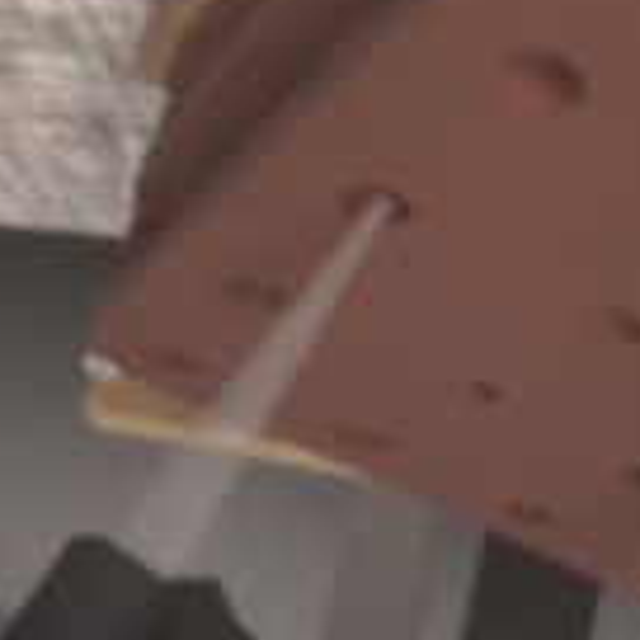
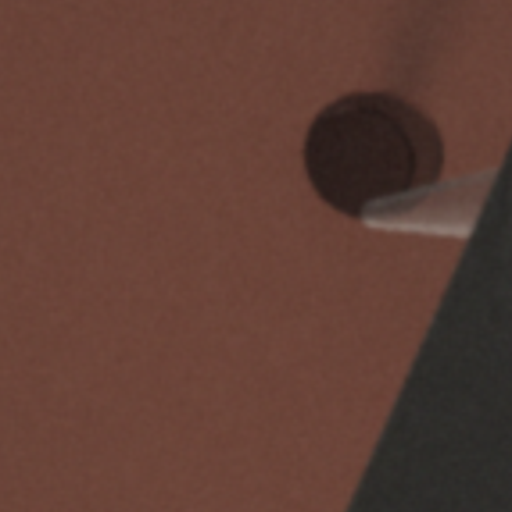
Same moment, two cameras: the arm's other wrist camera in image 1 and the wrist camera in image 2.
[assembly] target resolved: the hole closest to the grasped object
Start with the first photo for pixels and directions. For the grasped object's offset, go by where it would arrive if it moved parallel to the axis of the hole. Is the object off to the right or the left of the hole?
It's off to the right.

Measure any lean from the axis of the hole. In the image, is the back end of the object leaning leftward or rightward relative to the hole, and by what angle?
Leftward, 18.2°

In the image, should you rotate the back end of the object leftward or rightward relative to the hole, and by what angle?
Rightward, 18.2°

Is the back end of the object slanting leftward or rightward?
It slants leftward.

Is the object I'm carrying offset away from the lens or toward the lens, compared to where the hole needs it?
It's offset toward the lens.

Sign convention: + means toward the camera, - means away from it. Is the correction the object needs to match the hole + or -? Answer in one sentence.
The correction is -.
